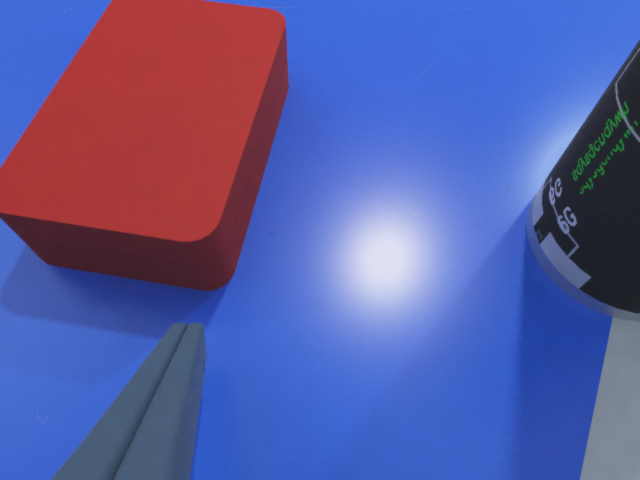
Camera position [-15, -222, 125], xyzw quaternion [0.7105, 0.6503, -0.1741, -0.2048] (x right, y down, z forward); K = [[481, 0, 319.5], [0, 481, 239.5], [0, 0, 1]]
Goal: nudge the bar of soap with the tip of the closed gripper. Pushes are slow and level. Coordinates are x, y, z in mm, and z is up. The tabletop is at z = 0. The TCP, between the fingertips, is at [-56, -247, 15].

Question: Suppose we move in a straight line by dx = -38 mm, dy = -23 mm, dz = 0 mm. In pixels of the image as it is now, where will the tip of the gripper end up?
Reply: [113, 212]

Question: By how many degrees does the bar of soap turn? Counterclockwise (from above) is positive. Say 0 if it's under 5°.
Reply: -11

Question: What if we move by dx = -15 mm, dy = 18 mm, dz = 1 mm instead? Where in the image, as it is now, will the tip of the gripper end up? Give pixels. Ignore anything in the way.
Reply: [263, 275]

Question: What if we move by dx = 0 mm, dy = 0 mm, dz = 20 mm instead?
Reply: [169, 304]

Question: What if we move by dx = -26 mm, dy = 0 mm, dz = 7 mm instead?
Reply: [189, 231]

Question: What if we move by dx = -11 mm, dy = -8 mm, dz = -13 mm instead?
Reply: [173, 319]
